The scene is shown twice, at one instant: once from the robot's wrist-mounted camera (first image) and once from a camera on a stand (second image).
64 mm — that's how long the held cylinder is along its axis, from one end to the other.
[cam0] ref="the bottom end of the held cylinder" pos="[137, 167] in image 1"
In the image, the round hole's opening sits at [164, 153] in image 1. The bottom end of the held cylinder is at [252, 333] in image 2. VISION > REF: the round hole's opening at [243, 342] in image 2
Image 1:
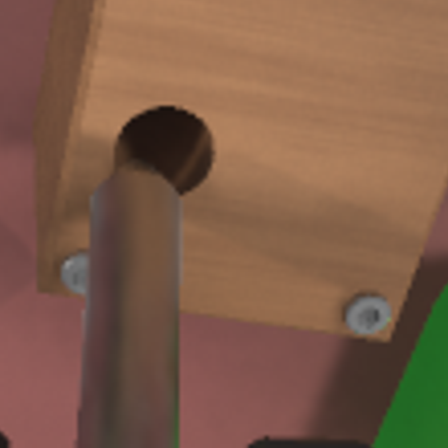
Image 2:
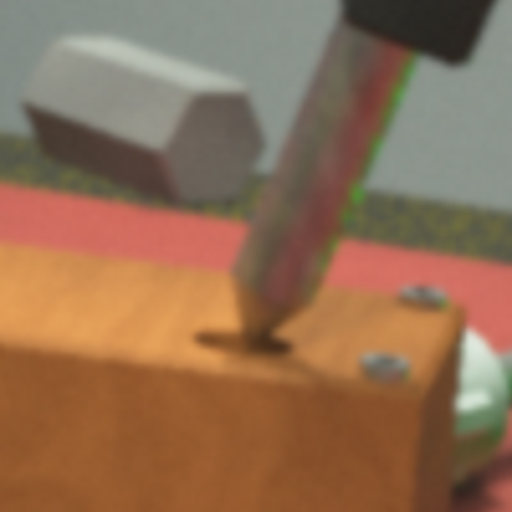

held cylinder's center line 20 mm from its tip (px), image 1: [133, 284]
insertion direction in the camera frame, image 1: [-0.09, -0.60, 0.80]
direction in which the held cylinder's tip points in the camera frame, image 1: [0.01, -0.80, 0.59]
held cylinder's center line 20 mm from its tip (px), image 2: [312, 190]
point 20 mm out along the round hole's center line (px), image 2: [257, 186]
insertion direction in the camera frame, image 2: [-0.08, 0.99, 0.10]
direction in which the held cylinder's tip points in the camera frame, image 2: [-0.36, 0.91, 0.19]
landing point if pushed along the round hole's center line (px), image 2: [250, 350]
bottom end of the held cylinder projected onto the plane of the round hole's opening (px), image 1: [136, 159]
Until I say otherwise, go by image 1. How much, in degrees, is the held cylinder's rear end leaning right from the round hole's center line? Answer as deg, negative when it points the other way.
-8
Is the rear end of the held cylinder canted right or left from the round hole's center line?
left
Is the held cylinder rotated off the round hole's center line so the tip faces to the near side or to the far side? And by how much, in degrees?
16° to the near side
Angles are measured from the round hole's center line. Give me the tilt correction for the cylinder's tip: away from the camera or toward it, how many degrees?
Away from the camera, 16°
